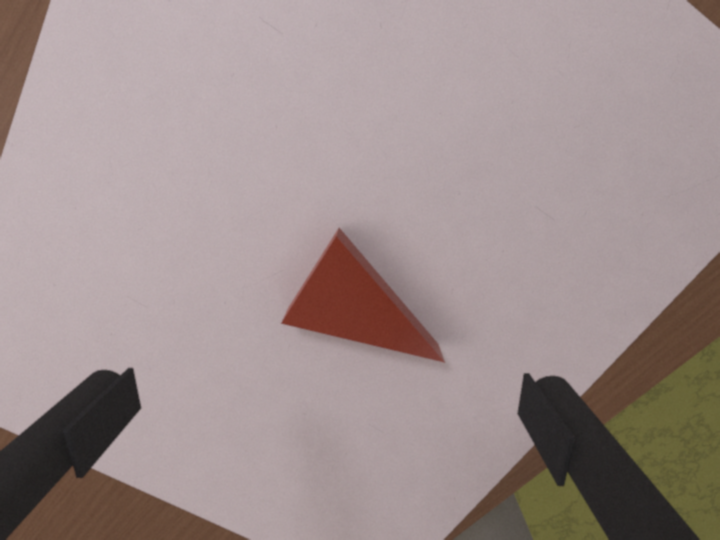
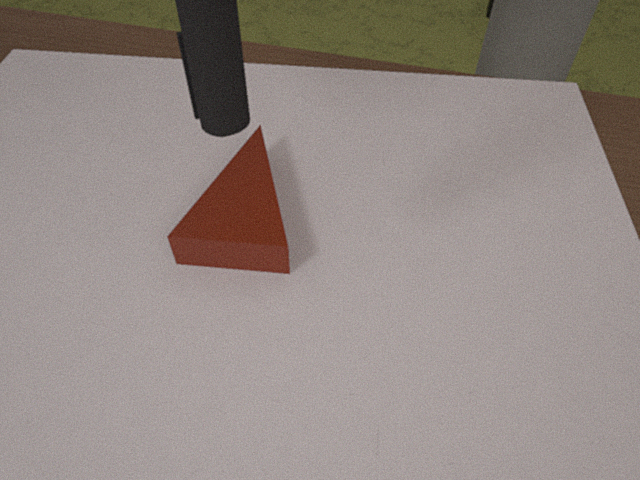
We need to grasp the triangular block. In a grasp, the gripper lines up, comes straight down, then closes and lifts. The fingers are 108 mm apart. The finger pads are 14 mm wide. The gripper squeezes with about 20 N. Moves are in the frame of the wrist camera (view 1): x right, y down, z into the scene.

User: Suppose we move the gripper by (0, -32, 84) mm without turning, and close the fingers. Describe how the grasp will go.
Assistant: The fingers miss it, and close on air.

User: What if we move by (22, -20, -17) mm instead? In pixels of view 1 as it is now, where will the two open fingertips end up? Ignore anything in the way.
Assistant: (189, 326) and (640, 331)

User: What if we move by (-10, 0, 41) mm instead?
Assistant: (171, 356) and (449, 359)

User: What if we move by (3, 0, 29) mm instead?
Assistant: (192, 363) and (495, 367)

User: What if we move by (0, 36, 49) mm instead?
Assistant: (205, 440) and (470, 444)

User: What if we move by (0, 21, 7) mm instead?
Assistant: (150, 451) and (510, 456)

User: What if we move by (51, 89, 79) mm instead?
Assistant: (334, 522) and (558, 526)

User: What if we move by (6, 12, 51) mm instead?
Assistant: (222, 379) and (483, 382)
